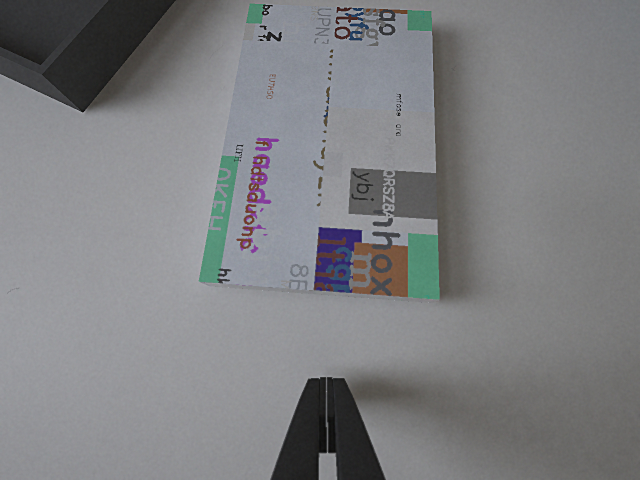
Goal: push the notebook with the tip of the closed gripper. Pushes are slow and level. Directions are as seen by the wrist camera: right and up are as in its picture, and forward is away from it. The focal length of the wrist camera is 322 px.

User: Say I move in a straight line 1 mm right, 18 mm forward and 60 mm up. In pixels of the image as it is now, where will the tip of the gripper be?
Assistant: (328, 237)

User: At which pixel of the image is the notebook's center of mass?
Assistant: (329, 137)

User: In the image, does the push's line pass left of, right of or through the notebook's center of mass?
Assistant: Through it

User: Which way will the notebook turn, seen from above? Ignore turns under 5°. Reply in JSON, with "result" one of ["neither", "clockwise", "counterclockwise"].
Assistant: {"result": "neither"}
